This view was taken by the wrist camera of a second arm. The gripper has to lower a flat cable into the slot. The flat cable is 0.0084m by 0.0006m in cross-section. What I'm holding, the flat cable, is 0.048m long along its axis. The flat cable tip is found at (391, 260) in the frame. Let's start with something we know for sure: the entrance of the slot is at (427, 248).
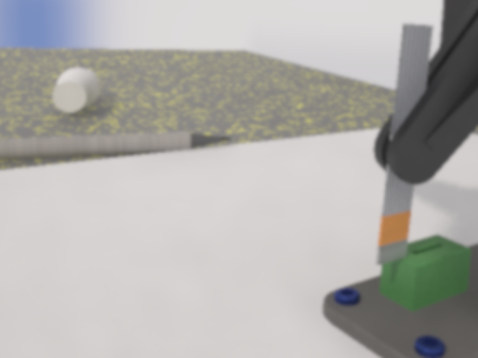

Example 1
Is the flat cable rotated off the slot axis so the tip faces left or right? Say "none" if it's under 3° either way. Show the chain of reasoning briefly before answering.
Tip at (391, 260)
30 mm back along its center line: (408, 114)
If it were straight, that would be at (401, 114)
The difference has a component of 6.6 px right
At about 5.18 px/mm, that's 6.6 / 5.18 = 1.3 mm
Its upper end leans asin(1.3 / 30) = 2° that way, so its tip points left
Answer: none
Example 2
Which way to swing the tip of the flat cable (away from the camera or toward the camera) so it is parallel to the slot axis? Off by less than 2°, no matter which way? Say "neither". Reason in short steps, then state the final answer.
If it were straight, the flat cable would be seen about 67° from end-on
It's seen about 67° from end-on
Its upper end leans 67 - 67 = 0°
Answer: neither
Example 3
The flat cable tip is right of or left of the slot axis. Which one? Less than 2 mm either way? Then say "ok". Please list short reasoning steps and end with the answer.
Tip at (391, 260), slot at (427, 248)
Gap along the axis ≈ 0.3 mm
Pushed straight in, it lands at (390, 261)
Its miss has a component of 35.4 px left
Scale that way ≈ 4.86 px/mm
Offset = 35.4 / 4.86 = 7.3 mm
Answer: Left
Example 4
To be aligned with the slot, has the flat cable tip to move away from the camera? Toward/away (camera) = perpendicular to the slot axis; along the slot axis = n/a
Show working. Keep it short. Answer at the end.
Tip at (391, 260), slot at (427, 248)
Gap along the axis ≈ 0.3 mm
Pushed straight in, it lands at (390, 261)
Its miss has a component of 17.6 px toward the camera
Scale that way ≈ 1.88 px/mm
Offset = 17.6 / 1.88 = 9.4 mm
Answer: Yes
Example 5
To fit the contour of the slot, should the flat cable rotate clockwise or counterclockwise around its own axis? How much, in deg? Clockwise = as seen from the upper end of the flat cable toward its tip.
Clockwise, 3°
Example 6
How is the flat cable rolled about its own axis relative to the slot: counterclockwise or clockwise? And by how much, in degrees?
Counterclockwise, 3°
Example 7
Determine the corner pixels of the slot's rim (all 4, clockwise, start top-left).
(410, 251), (439, 243), (443, 245), (415, 253)
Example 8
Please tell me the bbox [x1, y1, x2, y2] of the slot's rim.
[410, 243, 443, 253]
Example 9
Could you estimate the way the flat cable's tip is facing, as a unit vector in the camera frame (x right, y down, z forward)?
[-0.09, 0.98, 0.15]
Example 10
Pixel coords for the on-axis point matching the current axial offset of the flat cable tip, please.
(427, 247)
